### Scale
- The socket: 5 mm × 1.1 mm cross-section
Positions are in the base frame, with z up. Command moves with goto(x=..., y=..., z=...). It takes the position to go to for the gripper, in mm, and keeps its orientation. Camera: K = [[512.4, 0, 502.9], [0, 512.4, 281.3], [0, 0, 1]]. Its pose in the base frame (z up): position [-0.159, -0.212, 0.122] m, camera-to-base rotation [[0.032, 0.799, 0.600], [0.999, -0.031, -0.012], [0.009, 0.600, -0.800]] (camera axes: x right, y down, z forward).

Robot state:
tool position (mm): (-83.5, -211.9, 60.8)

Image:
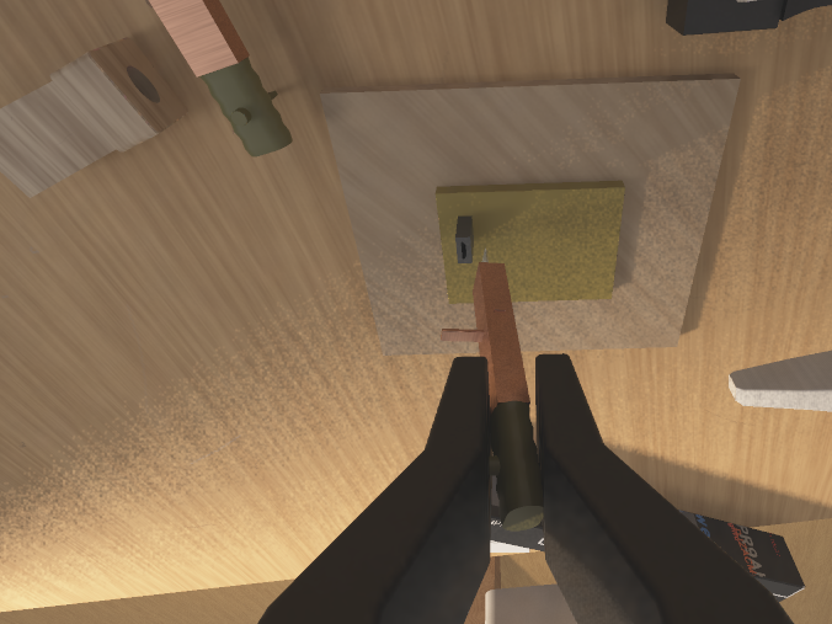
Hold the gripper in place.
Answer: goto(x=-83.5, y=-211.9, z=60.8)
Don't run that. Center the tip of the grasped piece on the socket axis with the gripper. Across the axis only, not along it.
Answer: goto(x=-84.6, y=-216.8, z=60.8)
